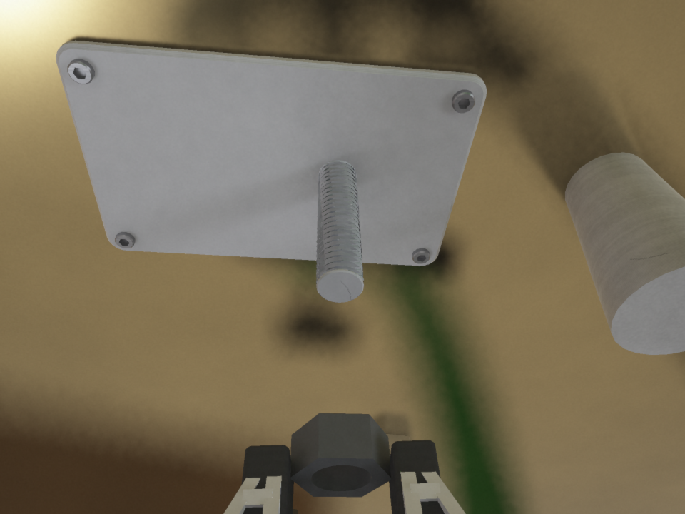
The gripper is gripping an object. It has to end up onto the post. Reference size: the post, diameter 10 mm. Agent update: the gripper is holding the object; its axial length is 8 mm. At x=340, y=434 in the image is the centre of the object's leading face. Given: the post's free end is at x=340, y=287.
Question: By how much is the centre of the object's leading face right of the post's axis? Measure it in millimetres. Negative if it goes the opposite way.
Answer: -0.7
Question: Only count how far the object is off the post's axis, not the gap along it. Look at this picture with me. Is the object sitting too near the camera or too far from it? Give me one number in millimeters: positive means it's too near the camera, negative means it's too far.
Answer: -15.8 mm
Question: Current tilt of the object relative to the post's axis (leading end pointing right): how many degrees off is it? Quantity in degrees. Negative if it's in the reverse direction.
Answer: 0
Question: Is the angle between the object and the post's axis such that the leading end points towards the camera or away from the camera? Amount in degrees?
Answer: 0 degrees
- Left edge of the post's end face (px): x=316, y=288
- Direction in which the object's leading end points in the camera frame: [-0.03, -0.69, 0.72]
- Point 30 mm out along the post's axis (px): x=343, y=424
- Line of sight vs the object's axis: 62 degrees
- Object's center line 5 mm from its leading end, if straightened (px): x=340, y=459
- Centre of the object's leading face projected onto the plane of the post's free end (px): x=338, y=335
